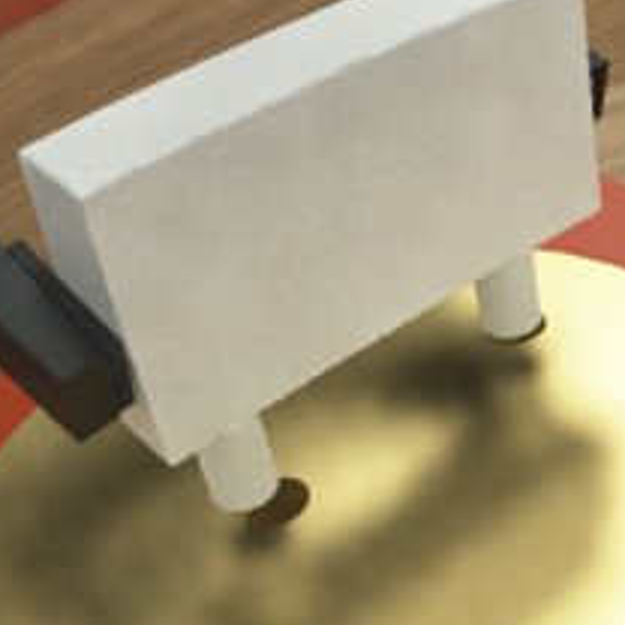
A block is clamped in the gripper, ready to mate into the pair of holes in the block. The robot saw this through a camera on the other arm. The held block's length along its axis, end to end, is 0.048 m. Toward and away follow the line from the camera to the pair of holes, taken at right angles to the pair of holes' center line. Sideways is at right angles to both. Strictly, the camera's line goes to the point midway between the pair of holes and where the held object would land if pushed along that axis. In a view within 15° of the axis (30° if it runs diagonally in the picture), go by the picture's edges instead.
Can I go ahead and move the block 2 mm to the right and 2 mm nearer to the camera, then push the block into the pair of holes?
Not yet. That move goes the wrong way. Twist the block 5 deg anticlockwise, as seen from its tail end. Shift the block 2 mm to the right and 2 mm further from the camera. Then slide it straight in.
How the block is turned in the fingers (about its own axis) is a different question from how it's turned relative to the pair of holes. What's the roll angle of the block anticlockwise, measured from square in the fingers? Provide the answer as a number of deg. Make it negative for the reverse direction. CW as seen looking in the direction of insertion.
-4
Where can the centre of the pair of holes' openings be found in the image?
(401, 407)
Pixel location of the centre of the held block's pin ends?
(385, 402)
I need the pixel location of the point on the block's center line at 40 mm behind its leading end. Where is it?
(322, 114)
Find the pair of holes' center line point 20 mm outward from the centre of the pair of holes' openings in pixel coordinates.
(371, 277)
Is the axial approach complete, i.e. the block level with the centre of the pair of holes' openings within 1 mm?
No
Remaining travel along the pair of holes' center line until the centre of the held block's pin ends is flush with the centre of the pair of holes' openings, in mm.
3 mm
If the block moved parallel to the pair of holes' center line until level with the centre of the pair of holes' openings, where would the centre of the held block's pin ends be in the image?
(390, 422)
